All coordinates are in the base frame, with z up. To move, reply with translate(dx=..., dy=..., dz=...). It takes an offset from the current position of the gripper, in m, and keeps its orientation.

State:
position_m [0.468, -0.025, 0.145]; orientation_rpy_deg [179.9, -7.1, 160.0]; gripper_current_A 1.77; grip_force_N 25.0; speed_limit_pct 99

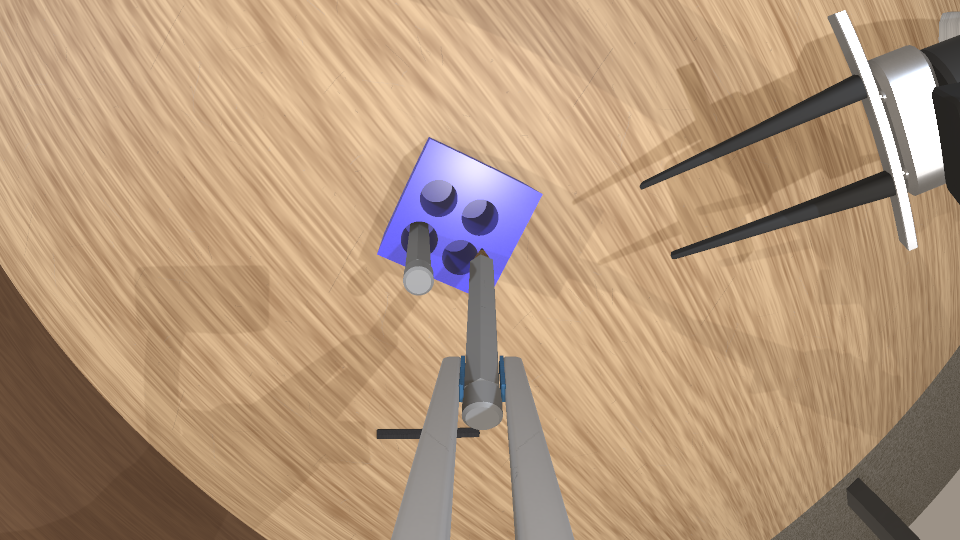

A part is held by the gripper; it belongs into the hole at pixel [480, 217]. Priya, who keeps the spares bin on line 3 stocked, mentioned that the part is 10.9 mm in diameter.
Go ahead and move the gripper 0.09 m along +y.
translate(dx=0.000, dy=0.090, dz=0.000)
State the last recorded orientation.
[179.9, -7.1, 160.0]
